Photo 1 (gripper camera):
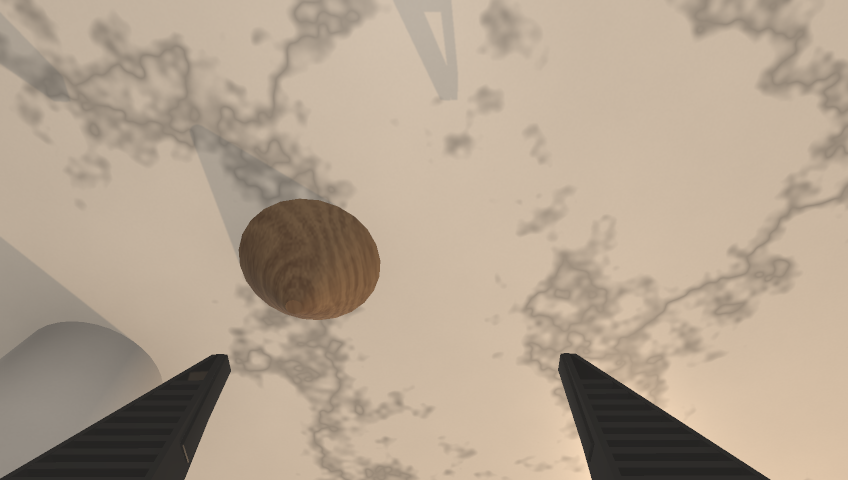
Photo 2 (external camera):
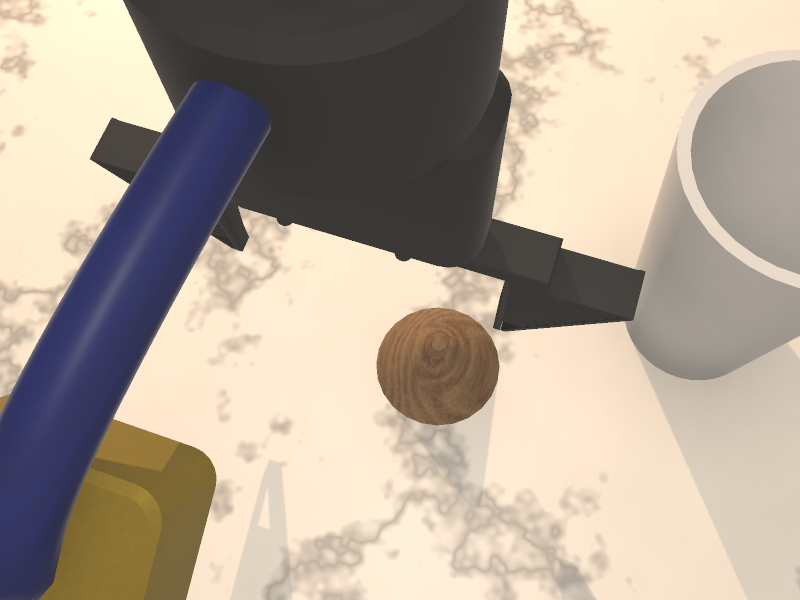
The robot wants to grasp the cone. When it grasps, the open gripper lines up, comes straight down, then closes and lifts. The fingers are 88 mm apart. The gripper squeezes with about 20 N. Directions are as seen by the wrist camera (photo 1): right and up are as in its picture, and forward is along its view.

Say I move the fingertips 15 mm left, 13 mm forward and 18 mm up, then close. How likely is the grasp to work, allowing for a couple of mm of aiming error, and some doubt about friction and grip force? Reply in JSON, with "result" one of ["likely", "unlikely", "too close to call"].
{"result": "unlikely"}
